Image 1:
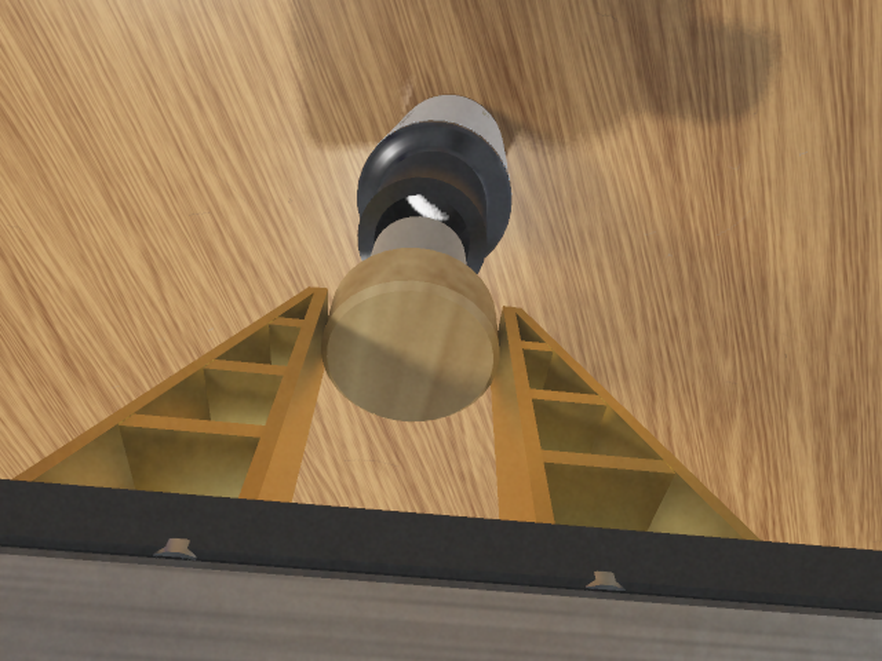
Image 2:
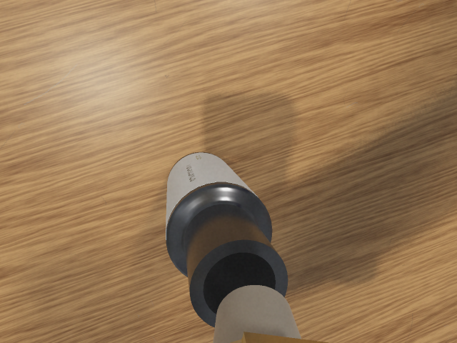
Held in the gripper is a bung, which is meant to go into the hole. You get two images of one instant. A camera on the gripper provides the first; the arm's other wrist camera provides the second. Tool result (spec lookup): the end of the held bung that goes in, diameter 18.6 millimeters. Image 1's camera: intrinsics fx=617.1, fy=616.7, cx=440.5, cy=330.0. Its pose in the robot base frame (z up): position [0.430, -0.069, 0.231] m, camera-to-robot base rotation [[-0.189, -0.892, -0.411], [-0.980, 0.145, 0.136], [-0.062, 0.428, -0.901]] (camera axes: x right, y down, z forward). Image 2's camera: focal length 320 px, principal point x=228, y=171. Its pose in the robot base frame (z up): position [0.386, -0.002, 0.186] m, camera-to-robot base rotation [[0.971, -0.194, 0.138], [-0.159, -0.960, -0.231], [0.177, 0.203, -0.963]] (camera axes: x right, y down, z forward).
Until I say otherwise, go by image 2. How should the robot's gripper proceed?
Swing the bung's back end 10.5° right, pivoting on its tip. Shift the bung 1 mm closer to the camera. Then push it straight in.

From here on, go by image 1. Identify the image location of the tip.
x=418, y=259

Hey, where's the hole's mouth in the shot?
x=421, y=242

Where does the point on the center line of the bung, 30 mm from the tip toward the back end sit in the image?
x=410, y=360

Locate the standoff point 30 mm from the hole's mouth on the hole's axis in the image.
x=404, y=299

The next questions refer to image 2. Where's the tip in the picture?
x=254, y=318

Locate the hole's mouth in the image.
x=240, y=286

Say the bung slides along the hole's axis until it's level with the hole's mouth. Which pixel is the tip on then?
x=242, y=288

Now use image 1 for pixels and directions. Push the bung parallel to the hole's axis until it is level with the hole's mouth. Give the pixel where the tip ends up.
x=424, y=239

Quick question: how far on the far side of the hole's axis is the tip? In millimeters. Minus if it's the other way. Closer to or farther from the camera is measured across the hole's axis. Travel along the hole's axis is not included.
-1

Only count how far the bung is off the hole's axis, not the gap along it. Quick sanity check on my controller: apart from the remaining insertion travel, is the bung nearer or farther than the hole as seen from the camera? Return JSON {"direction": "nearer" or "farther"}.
{"direction": "nearer"}

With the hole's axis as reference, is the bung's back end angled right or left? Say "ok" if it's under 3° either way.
Right
